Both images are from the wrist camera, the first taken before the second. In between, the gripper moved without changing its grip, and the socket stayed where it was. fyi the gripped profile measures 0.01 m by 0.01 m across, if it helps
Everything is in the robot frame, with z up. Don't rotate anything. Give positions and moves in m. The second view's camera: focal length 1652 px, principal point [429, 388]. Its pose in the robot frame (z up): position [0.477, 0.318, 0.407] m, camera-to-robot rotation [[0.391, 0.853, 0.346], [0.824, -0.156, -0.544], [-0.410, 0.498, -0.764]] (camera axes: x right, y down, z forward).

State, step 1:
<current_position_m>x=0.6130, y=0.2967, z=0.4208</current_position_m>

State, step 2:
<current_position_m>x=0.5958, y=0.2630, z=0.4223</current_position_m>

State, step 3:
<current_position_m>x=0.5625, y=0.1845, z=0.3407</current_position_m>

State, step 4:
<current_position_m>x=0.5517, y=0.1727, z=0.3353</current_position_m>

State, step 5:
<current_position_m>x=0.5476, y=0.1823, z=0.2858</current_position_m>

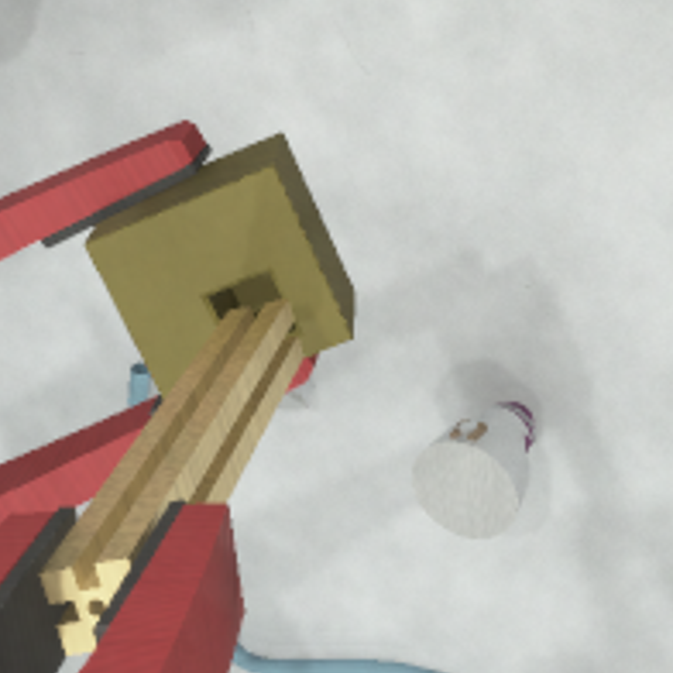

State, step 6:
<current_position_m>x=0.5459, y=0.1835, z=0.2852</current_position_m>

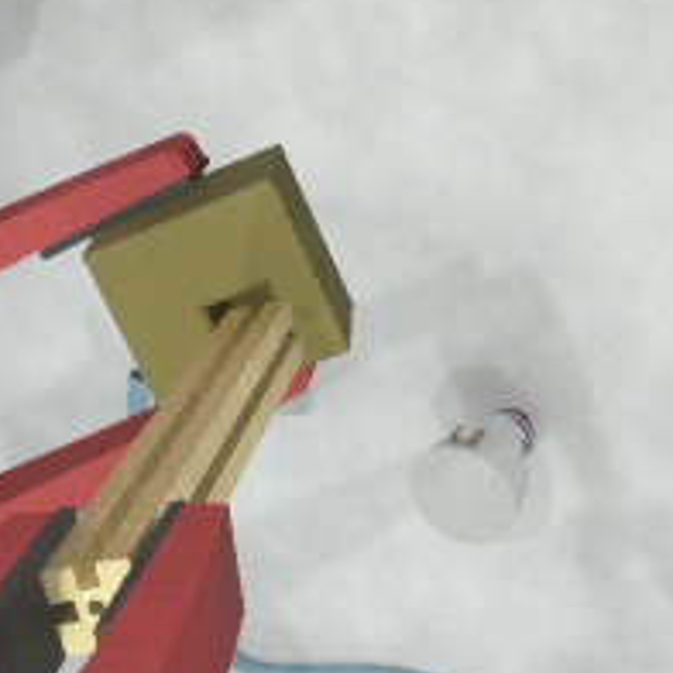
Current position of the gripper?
x=0.5459, y=0.1835, z=0.2852
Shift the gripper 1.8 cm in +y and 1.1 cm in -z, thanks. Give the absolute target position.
x=0.5459, y=0.2015, z=0.2742
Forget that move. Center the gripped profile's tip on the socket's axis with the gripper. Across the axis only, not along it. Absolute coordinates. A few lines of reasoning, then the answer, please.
Now at x=0.5459, y=0.1835, z=0.2852
Move by x=0.0001, y=-0.0034, z=0.0018
x: 0.5459 + 0.0001 = 0.5460
y: 0.1835 - 0.0034 = 0.1801
z: 0.2852 + 0.0018 = 0.2870
Final answer: x=0.5460, y=0.1801, z=0.2870
